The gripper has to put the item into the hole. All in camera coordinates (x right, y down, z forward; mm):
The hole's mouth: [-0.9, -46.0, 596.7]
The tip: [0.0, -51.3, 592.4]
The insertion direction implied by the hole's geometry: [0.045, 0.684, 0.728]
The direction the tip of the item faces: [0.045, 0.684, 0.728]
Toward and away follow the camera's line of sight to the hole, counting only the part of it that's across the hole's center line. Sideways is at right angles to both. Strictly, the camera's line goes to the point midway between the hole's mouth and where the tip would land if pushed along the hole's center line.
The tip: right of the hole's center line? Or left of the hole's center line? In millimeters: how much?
1.2 mm right
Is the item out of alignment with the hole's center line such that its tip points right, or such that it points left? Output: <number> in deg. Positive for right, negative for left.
0.0
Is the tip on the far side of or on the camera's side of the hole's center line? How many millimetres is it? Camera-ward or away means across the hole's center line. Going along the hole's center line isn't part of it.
0.9 mm to the far side
